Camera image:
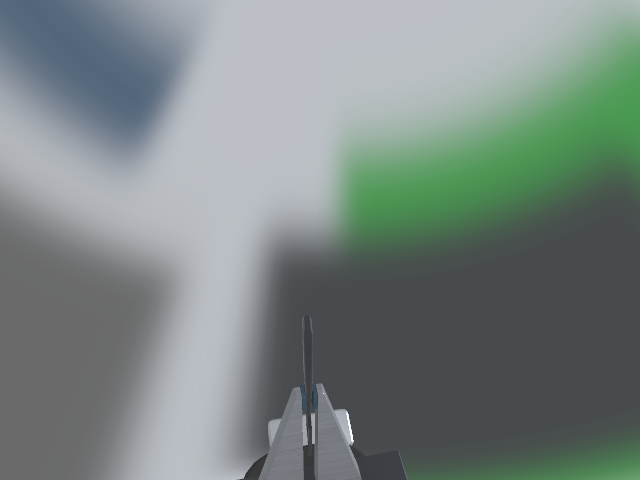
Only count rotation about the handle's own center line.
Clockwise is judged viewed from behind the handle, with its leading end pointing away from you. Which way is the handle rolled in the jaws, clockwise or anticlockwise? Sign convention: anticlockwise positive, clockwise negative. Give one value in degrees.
+5
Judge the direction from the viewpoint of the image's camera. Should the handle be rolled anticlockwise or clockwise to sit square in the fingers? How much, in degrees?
Anticlockwise, 5°
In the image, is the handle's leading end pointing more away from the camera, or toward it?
Toward
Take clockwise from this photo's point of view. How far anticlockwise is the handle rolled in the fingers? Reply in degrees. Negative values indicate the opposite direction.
-5
